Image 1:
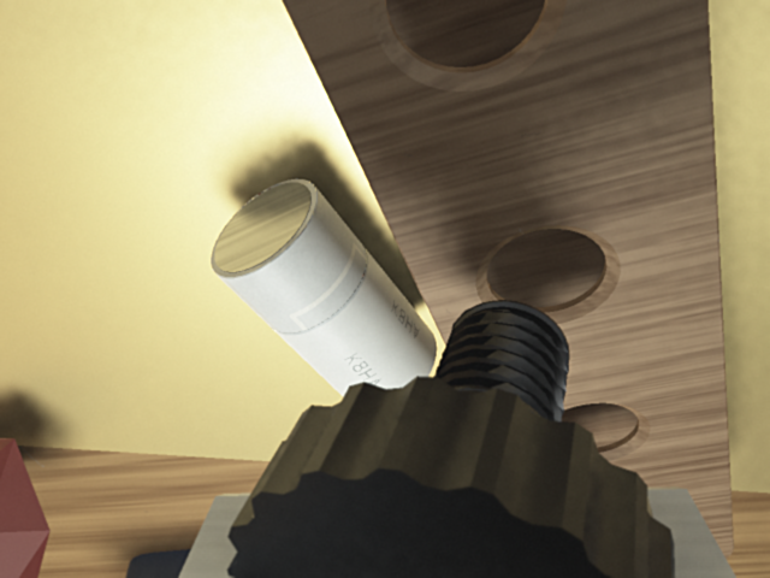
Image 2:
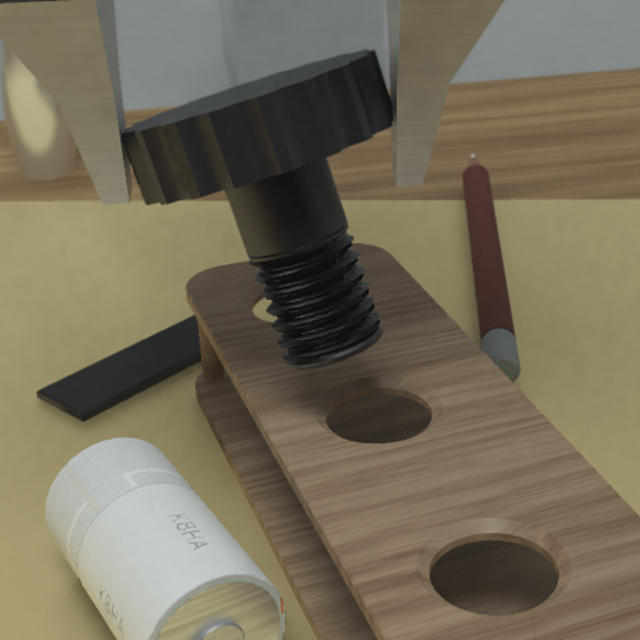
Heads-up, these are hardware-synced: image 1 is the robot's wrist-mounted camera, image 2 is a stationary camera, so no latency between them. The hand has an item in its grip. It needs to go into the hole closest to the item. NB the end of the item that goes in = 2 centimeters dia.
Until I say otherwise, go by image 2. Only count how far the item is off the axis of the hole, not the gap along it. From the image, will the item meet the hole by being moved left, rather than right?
No
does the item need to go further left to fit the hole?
no
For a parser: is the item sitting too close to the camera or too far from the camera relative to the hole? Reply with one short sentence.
It is too close to the camera.
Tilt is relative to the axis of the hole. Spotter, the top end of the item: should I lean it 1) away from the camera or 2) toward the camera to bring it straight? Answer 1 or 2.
2
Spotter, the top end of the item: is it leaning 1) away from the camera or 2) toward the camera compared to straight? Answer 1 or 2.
1
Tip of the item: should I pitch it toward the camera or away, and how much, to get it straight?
Away, 13°
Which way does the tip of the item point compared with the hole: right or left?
Right
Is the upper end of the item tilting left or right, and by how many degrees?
Left, 16 degrees
